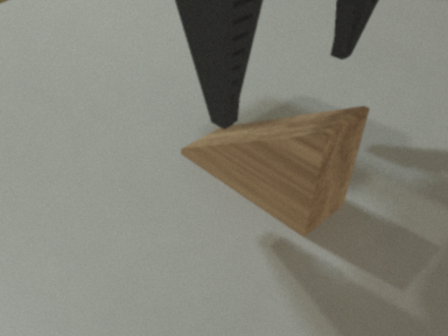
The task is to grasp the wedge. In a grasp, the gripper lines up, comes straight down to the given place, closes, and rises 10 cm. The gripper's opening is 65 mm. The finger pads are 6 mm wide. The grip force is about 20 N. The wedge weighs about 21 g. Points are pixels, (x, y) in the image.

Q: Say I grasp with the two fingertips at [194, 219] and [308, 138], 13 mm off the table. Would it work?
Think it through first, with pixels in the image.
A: Way in: clear.
The fingers overlap it by 17 mm from their tips.
Width at the pads: 24 mm
Once gripped, the pads press on it head-on.
Weight: about 21 g
Center of mass: [279, 159], 1 mm horizontally from the middle of where it's gripped
The pads can hold that.
Answer: Yes.
